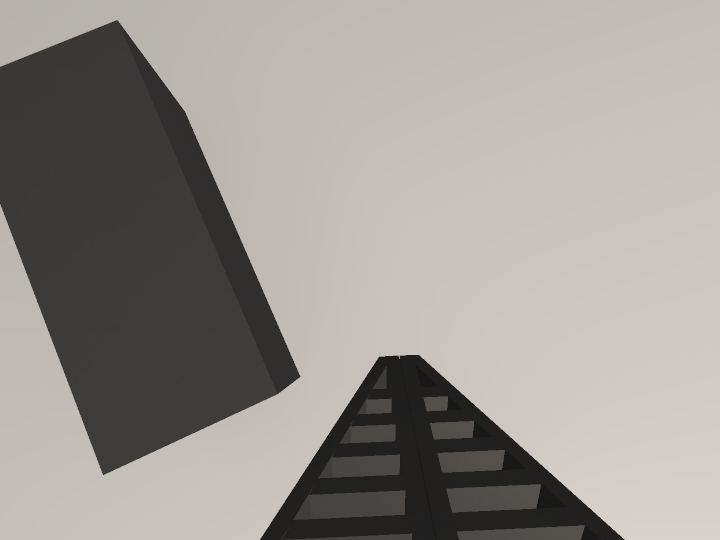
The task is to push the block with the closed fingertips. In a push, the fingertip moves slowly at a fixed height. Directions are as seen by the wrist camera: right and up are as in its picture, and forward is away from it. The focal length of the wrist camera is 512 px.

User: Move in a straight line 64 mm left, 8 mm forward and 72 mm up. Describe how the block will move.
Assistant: It slides, and turns counterclockwise by about 25° (seen from above).

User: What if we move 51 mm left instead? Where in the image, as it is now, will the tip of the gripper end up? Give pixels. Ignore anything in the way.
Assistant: (163, 369)

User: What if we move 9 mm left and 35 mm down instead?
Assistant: (355, 530)
